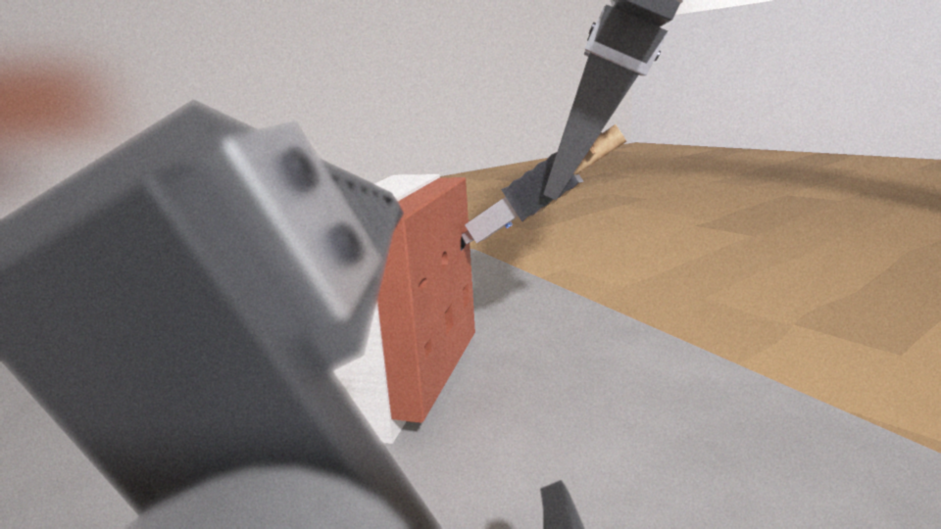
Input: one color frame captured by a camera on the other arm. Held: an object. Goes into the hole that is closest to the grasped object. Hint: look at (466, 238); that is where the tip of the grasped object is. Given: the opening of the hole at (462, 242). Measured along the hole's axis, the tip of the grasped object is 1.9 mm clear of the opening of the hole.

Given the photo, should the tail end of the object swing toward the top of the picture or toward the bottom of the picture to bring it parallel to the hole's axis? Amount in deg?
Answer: Down, 33°

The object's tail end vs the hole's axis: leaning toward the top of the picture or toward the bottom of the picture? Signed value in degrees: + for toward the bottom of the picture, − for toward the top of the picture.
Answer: -33

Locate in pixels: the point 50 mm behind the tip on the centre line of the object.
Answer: (547, 183)

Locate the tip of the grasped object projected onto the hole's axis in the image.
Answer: (466, 242)

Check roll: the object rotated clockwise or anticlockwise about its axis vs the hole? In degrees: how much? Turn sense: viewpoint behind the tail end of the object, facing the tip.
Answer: Can't tell exactly from this view: somewhere between 15° clockwise and 14° anticlockwise. I'd look again from closer, or from another side.

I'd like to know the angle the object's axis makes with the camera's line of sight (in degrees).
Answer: 71°

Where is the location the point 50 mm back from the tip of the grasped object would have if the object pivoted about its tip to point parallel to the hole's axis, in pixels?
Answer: (564, 240)

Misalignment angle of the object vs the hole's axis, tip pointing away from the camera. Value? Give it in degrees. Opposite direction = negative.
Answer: 7

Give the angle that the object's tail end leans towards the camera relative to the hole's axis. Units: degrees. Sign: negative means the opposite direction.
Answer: 7

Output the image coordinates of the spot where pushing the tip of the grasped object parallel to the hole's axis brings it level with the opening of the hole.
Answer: (462, 238)
